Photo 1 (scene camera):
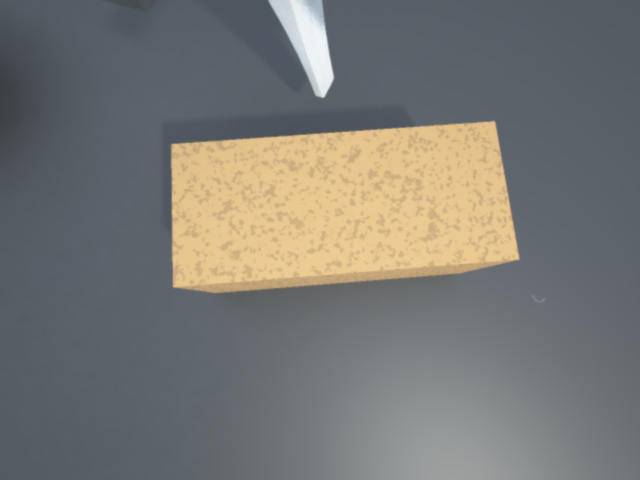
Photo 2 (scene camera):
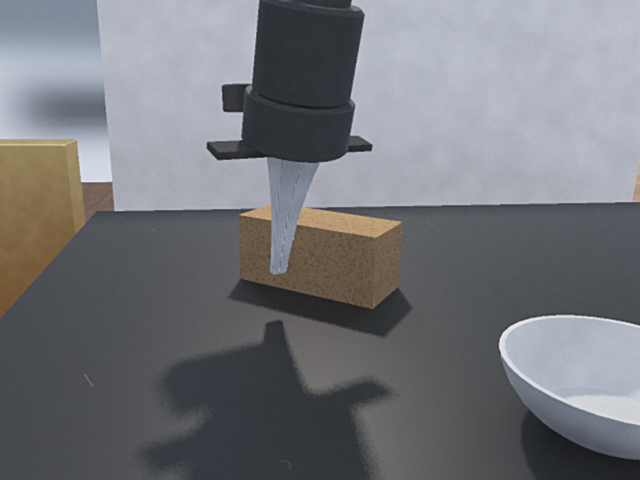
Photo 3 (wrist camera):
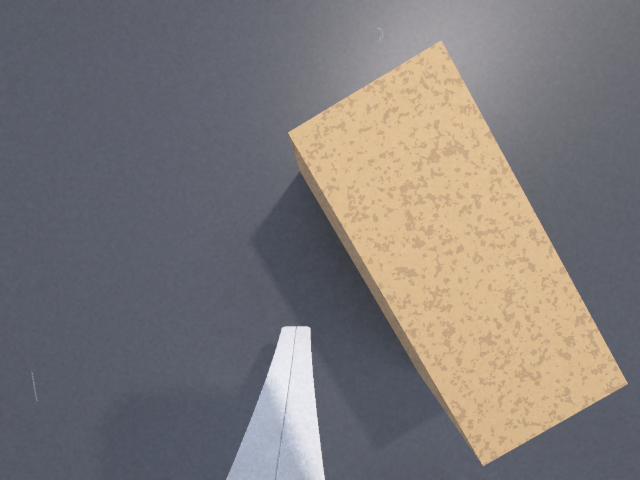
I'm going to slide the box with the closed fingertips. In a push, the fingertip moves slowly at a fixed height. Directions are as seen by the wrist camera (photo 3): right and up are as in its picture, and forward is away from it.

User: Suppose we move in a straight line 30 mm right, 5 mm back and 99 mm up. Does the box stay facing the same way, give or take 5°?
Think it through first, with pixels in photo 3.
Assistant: The push goes from [296, 329] to [360, 120].
In photo 3, it goes mostly up.
The center of mass is at [426, 253].
The push's line passes left of the center of mass.
Pushing up, left of the center of mass, turns it clockwise.
Answer: No.

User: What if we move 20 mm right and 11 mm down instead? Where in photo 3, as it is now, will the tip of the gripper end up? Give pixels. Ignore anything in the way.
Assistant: [338, 353]
